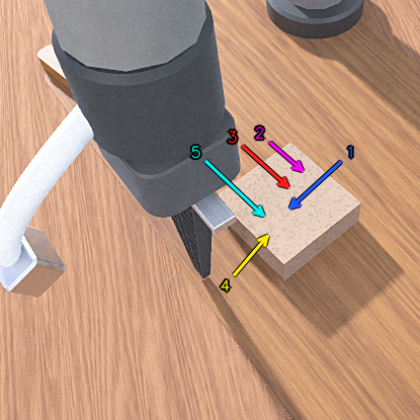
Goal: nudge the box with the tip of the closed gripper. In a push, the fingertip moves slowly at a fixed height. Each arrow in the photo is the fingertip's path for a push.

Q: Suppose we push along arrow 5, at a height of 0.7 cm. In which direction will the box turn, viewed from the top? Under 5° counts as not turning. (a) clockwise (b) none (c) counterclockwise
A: c
